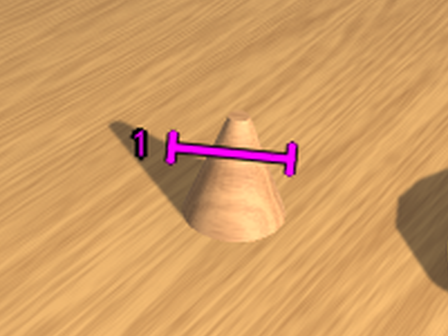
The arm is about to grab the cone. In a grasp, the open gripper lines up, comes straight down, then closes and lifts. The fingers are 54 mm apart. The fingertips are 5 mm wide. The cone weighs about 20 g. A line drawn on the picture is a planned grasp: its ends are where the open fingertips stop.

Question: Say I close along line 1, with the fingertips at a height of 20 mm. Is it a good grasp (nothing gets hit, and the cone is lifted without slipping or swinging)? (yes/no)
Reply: no
